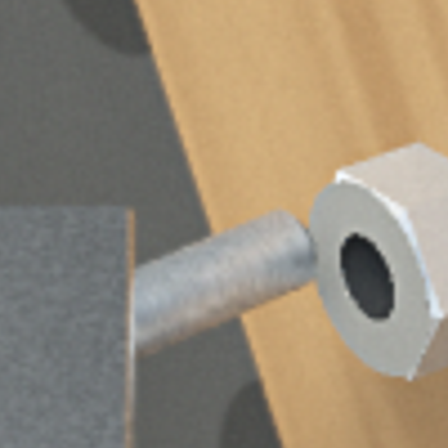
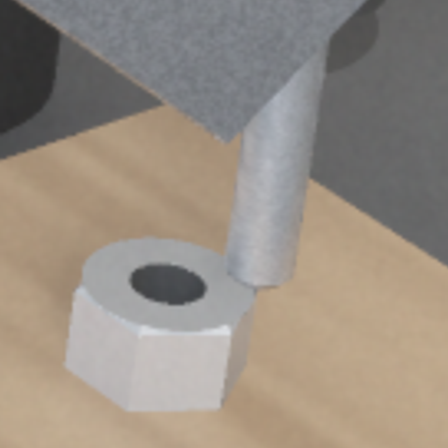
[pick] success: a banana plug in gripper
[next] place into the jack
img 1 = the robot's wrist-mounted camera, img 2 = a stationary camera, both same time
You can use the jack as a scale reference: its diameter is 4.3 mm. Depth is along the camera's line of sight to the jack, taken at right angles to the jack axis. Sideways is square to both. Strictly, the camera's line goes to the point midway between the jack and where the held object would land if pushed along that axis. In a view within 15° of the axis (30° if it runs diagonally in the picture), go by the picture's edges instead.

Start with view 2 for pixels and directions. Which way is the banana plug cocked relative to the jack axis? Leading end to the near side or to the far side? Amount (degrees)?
3° to the near side
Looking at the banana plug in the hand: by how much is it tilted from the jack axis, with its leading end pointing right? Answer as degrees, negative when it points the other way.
1
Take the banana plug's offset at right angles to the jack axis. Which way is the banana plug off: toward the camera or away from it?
Away from the camera, 1.9 mm.
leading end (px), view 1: [300, 243]
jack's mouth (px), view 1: [367, 277]
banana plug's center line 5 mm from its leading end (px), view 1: [218, 278]
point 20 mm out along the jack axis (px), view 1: [17, 408]
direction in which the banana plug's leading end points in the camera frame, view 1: [0.84, -0.23, 0.49]
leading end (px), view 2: [257, 277]
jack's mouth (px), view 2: [167, 284]
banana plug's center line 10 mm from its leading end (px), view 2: [281, 116]
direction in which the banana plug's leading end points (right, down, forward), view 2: [-0.13, 0.86, 0.49]
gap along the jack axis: 0.2 mm
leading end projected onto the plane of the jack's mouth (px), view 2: [257, 281]
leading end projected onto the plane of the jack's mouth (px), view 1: [304, 242]
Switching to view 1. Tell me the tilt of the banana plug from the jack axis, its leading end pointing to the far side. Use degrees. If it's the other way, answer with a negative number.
-2
